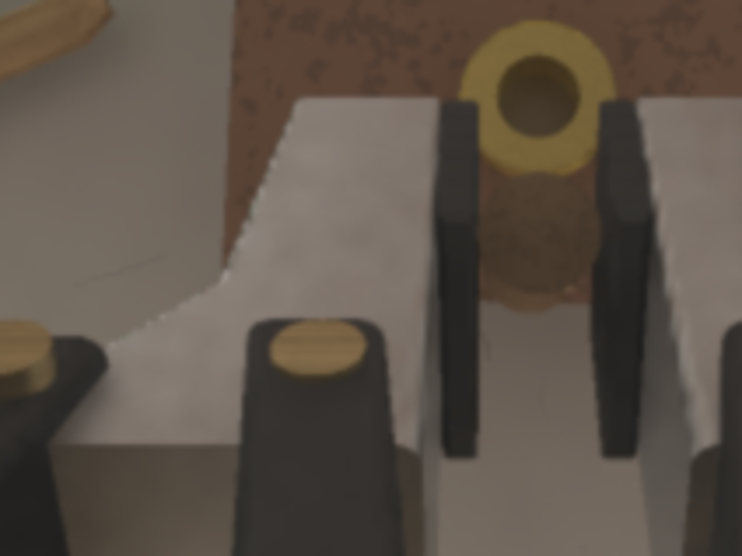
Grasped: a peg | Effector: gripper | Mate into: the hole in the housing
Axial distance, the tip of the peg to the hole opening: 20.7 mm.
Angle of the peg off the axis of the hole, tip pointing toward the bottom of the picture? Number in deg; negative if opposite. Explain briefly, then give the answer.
Tip at (528, 266)
30 mm back along its center line: (539, 233)
If it were straight, that would be at (535, 241)
The difference has a component of 7.6 px toward the top of the picture
At about 15.21 px/mm, that's 7.6 / 15.21 = 0.5 mm
Its top leans asin(0.5 / 30) = 1° that way, so its tip points toward the bottom of the picture
So: 1

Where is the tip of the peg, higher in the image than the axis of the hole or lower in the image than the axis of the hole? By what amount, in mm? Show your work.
Tip at (528, 266), hole at (538, 96)
Gap along the axis ≈ 20.7 mm
Pushed straight in, it lands at (526, 278)
Its miss has a component of 181.7 px toward the bottom of the picture
Scale that way ≈ 10.07 px/mm
Offset = 181.7 / 10.07 = 18.0 mm
So: lower, 18.0 mm
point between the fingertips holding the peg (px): (536, 218)
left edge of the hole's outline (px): (496, 96)
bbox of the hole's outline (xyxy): [496, 55, 580, 138]
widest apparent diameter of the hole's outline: 84 px
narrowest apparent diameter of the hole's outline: 83 px
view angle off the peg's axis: 4 degrees
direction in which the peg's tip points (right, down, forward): [0.00, 0.09, 1.00]
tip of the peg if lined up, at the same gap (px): (542, 56)
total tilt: 1 degree
